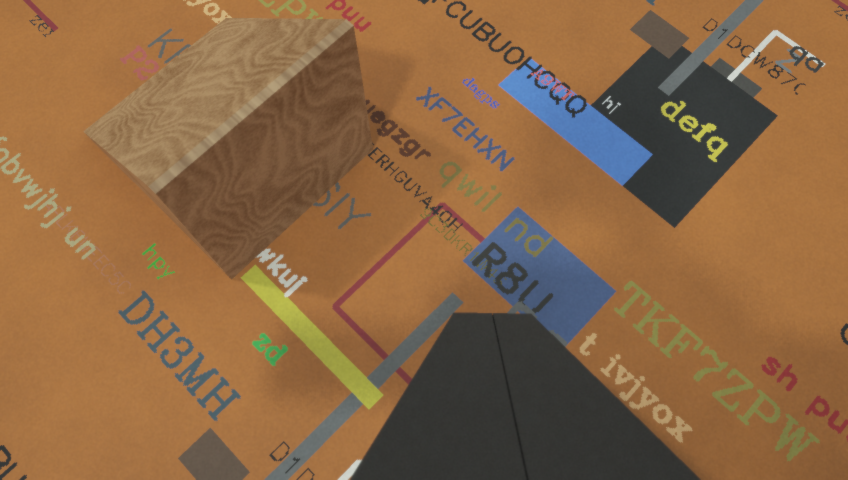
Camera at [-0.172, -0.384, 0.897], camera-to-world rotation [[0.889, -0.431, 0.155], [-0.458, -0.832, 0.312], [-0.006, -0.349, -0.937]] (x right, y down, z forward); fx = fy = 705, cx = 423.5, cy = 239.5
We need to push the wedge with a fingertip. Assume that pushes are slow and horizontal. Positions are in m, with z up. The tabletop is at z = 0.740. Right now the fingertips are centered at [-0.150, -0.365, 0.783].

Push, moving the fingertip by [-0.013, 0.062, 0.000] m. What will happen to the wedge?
It slides, and turns counterclockwise by about 10° (seen from above).
